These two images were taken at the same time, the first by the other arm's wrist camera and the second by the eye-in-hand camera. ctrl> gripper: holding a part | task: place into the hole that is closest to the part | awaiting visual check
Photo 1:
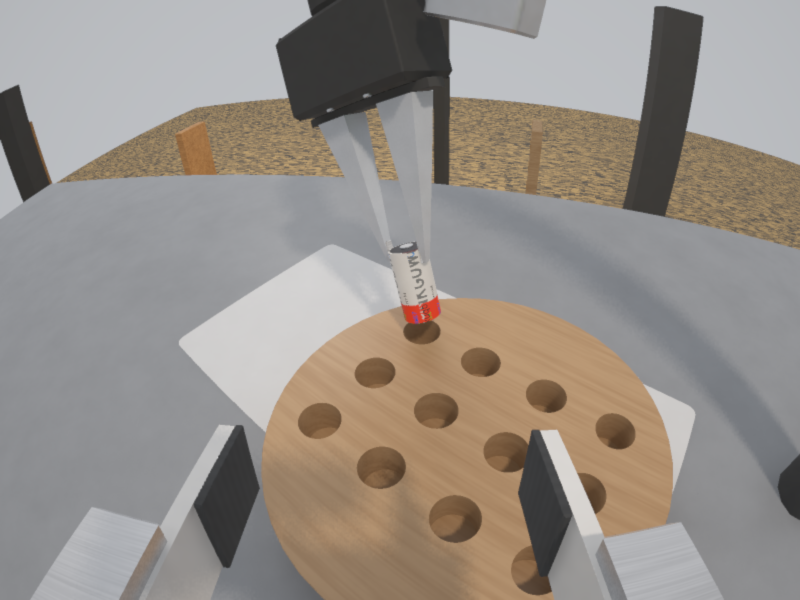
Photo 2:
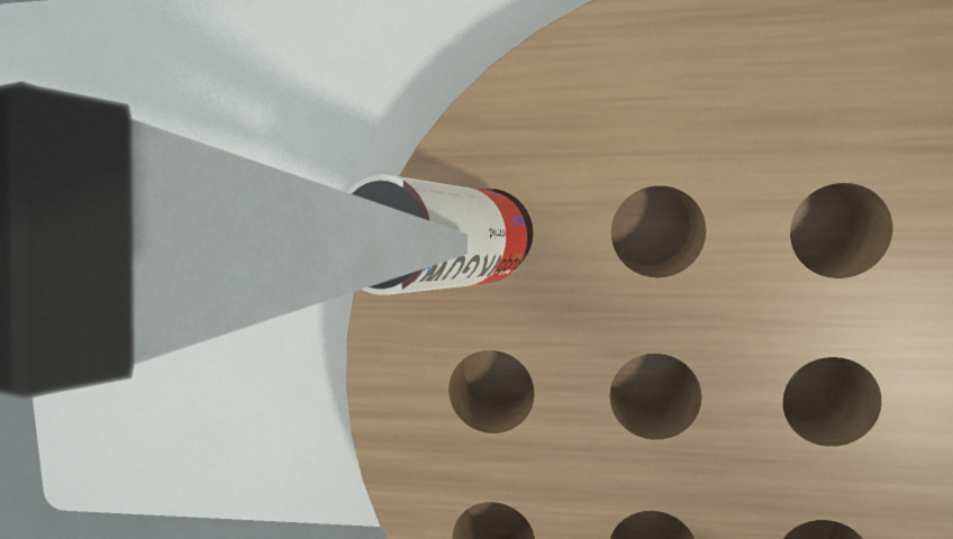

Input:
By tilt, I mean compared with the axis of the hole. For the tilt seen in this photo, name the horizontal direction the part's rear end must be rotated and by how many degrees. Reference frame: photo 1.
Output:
Right, 12°
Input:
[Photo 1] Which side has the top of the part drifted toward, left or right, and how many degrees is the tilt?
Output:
Left, 12°
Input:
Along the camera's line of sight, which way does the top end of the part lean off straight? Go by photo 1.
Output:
Away from the camera
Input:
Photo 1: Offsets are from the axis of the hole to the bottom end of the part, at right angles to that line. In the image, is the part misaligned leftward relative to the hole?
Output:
No
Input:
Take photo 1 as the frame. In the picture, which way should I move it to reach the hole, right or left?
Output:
left
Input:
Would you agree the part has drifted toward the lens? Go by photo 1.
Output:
Yes
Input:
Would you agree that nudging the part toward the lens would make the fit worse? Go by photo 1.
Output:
Yes
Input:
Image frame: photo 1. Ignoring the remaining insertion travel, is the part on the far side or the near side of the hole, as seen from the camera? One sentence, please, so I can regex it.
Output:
It is on the near side.
